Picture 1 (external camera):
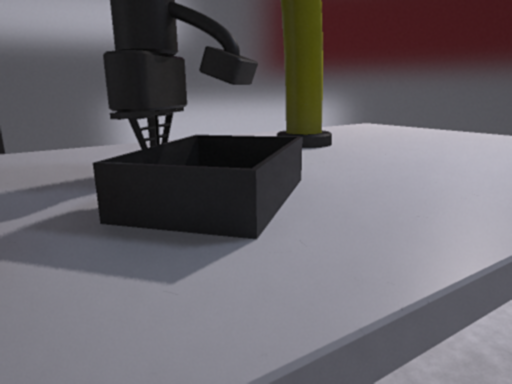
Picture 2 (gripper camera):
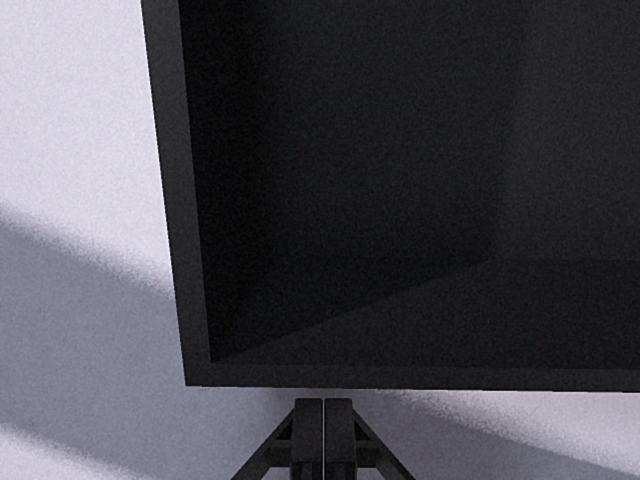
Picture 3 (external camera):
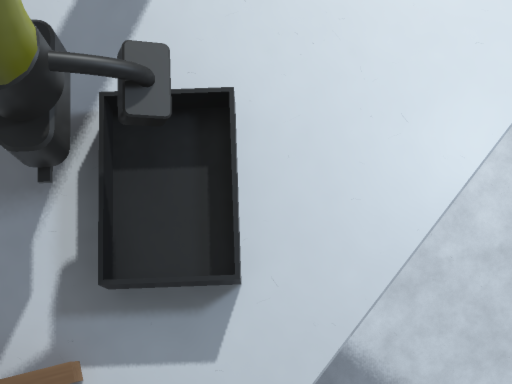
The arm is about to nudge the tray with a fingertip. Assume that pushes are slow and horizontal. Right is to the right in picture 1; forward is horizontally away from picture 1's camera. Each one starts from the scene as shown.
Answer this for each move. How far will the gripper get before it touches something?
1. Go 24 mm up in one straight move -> All the way
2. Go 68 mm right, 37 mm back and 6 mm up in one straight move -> About 34 mm
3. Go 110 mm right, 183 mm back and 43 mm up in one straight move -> About 46 mm
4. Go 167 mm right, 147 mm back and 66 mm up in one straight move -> About 39 mm
